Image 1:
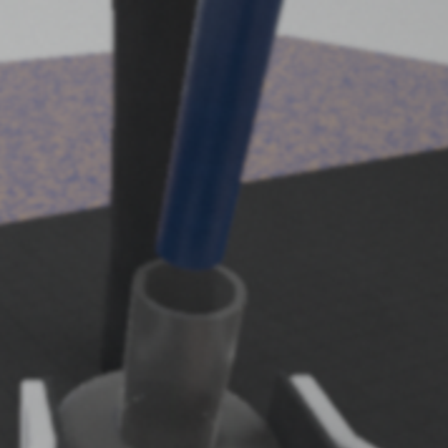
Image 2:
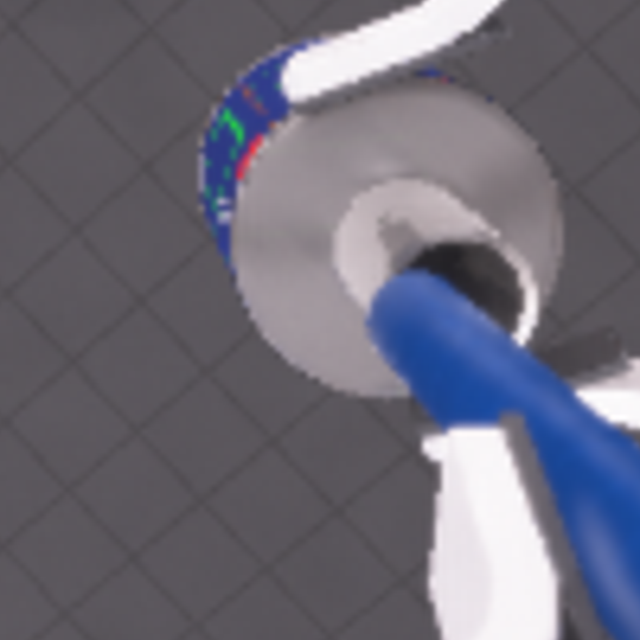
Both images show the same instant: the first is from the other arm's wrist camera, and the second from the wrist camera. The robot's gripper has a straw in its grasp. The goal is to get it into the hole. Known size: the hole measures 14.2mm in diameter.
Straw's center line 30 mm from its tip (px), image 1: [227, 67]
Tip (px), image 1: [189, 251]
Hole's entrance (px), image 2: [457, 304]
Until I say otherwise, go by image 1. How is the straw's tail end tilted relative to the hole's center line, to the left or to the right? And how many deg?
Right, 2°
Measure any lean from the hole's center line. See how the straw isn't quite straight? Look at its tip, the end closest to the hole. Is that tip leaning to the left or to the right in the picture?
Left
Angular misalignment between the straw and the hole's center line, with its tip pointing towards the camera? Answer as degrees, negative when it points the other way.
0
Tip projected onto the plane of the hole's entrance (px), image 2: [409, 312]
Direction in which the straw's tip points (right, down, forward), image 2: [0.02, -0.13, 0.99]
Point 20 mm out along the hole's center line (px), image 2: [501, 351]
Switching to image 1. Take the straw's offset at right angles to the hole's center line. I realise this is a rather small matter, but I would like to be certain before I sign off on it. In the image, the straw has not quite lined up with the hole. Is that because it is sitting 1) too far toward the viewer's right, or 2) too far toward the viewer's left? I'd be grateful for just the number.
2
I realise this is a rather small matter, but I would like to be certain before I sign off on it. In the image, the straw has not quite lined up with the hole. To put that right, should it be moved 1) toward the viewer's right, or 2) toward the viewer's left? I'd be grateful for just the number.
1
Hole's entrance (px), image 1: [188, 286]
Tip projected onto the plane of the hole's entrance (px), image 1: [186, 267]
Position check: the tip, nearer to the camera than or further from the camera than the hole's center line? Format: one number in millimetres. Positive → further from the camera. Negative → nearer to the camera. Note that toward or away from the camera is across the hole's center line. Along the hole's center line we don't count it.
5.1
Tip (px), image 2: [415, 319]
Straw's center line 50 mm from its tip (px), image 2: [536, 443]
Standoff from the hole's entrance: 3.2 mm
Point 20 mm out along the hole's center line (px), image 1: [207, 170]
